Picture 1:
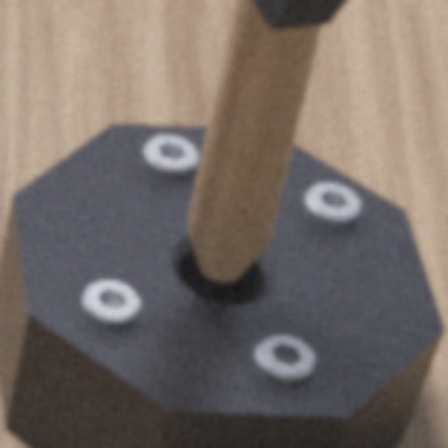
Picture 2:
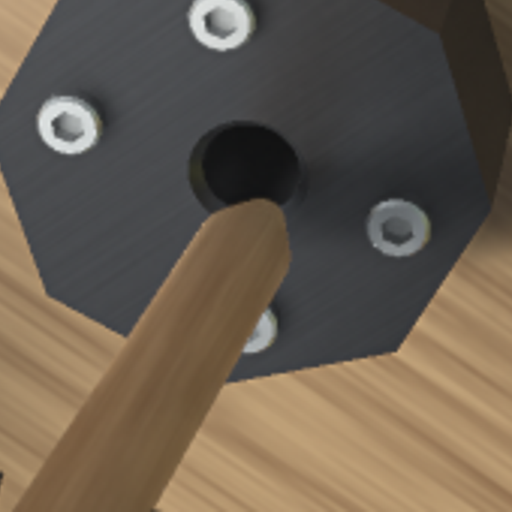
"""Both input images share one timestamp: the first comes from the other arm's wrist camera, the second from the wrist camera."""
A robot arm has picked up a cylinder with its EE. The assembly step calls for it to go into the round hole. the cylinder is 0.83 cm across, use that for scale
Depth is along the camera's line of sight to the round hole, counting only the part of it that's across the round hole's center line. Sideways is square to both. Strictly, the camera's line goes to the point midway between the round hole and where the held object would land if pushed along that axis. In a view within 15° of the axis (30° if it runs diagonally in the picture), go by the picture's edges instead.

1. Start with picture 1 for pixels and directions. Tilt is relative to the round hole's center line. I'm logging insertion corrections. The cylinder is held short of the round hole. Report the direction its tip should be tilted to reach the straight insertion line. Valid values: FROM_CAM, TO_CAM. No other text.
FROM_CAM

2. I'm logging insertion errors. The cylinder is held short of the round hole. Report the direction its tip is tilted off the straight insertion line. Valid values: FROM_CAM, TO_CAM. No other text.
TO_CAM

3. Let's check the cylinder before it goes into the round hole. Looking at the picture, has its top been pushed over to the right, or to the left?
Left

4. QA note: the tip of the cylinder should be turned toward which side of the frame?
Left

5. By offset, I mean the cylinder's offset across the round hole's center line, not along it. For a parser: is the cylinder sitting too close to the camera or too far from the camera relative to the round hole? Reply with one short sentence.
It is too close to the camera.
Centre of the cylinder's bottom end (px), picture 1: (220, 268)
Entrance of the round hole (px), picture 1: (224, 267)
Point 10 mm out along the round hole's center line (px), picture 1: (244, 196)
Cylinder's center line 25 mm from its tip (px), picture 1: (266, 64)
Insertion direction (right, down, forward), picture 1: [-0.05, 0.75, 0.66]
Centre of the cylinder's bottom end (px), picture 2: (262, 219)
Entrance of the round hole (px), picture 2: (248, 174)
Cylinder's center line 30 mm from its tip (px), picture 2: (127, 441)
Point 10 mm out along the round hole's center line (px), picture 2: (217, 240)
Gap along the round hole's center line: 2.6 mm
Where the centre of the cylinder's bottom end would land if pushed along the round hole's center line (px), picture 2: (269, 202)
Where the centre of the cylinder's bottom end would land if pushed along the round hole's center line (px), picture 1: (215, 287)
